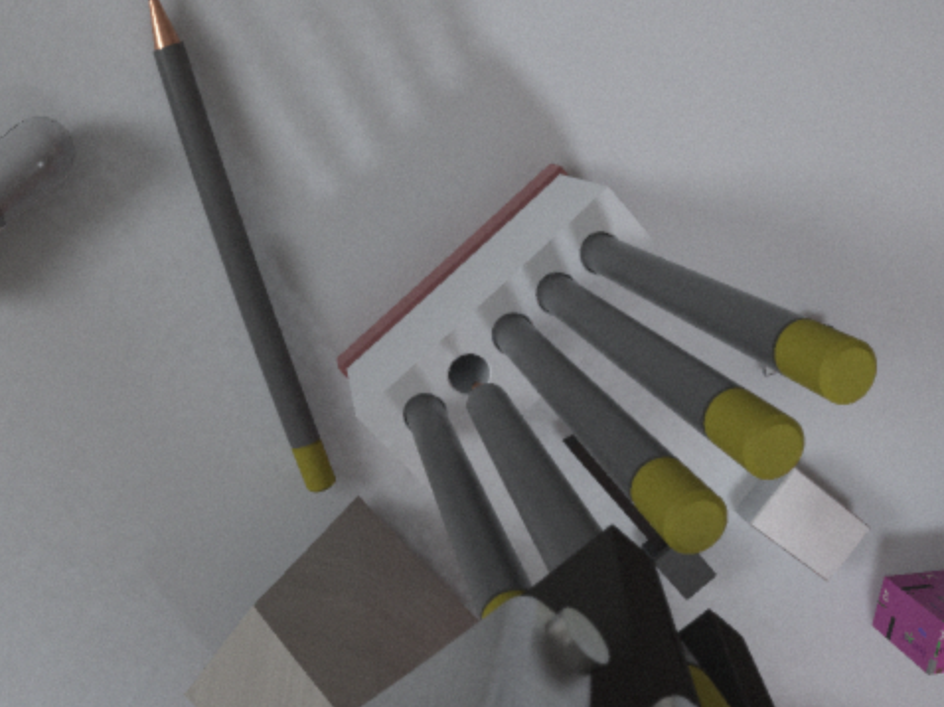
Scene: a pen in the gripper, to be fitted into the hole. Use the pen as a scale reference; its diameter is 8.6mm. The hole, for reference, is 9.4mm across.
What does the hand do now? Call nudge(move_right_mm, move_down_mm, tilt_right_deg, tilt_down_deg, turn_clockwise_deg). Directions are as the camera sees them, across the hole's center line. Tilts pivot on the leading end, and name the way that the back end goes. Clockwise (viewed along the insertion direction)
nudge(0.0, 0.1, 2, 2, 0)
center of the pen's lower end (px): (475, 383)
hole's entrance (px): (469, 374)
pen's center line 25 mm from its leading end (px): (493, 413)
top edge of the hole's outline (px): (469, 354)
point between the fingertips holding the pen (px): (616, 634)
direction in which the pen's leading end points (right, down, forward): [-0.11, -0.03, 0.99]
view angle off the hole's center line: 18 deg
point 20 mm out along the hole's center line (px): (485, 399)
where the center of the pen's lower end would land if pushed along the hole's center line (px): (469, 374)
